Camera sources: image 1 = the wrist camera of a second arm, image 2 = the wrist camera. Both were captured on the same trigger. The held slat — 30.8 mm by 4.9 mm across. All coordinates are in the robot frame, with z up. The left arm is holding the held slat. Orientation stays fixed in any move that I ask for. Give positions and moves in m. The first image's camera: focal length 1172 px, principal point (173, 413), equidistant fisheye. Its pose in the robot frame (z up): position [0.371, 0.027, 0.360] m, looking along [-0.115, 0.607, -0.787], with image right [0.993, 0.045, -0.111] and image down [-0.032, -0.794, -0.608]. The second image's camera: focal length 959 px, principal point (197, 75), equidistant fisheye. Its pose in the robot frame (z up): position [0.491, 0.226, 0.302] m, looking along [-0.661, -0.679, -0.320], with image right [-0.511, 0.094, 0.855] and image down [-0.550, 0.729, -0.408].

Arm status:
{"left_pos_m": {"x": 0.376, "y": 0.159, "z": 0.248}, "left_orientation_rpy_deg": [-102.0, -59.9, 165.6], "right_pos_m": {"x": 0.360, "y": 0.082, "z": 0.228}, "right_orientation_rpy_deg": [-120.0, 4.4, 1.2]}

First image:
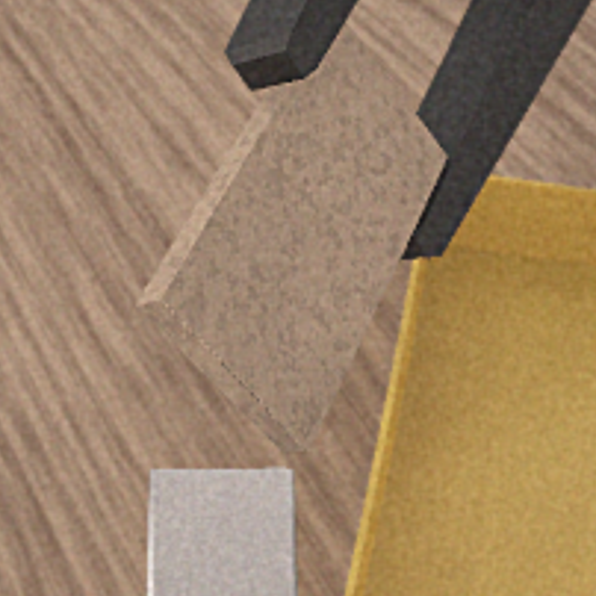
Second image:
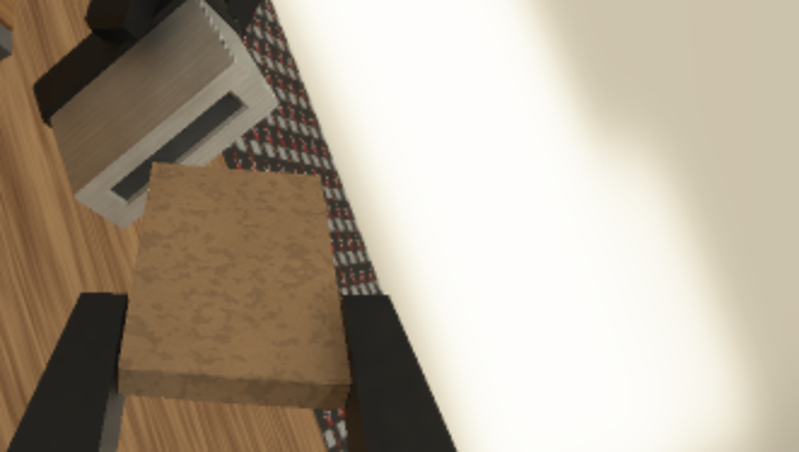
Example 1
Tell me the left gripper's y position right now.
0.159

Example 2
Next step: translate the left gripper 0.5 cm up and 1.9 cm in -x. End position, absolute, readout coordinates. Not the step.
{"x": 0.357, "y": 0.159, "z": 0.253}
